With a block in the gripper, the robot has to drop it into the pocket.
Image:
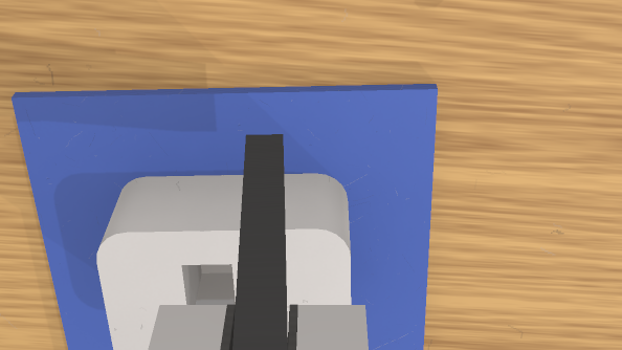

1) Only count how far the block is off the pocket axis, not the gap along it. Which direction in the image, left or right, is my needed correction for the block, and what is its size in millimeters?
Left, 8 mm
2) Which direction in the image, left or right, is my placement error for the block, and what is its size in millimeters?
Right, 8 mm
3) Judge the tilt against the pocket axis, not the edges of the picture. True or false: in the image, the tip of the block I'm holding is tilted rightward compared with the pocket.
False
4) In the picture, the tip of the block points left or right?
left
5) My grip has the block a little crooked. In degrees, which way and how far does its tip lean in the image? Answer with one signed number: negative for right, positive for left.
2°
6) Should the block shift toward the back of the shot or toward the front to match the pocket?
Toward the back
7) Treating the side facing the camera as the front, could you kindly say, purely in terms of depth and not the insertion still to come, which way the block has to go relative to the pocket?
Toward the back
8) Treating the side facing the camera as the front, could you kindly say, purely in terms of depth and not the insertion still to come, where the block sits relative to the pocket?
In front of it
